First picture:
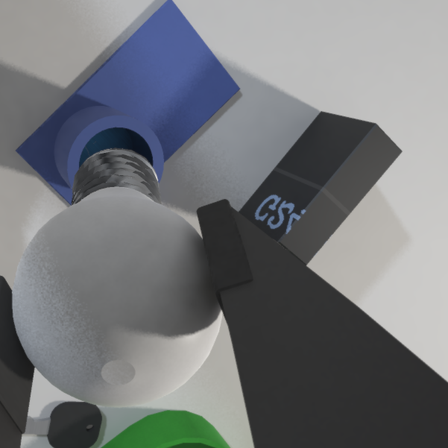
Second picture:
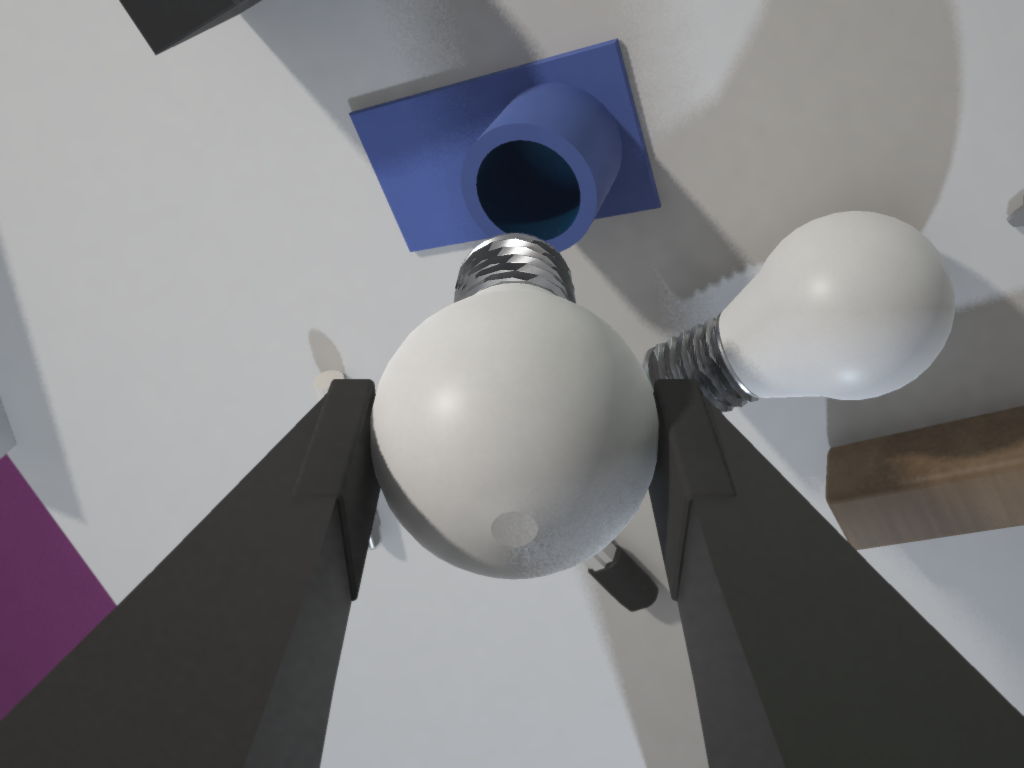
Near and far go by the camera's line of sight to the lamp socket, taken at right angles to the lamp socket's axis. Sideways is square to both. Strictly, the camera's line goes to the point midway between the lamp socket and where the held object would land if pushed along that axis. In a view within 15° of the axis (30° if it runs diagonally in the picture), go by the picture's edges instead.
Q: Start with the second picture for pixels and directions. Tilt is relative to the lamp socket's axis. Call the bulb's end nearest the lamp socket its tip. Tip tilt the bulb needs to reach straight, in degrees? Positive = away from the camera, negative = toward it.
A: -15.0°
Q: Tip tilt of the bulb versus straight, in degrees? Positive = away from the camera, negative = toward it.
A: +15.0°
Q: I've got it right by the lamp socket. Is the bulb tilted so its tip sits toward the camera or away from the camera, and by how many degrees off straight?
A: Tip away from the camera, 15.0°
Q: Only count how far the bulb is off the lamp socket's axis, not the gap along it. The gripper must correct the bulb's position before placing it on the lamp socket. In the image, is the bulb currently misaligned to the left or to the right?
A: To the right
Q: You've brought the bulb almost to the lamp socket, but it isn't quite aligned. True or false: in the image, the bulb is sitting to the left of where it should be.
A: False
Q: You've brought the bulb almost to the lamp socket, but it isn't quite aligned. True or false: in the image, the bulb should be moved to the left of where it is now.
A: True
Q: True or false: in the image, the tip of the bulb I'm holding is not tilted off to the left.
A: False
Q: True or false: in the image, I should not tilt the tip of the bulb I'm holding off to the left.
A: True
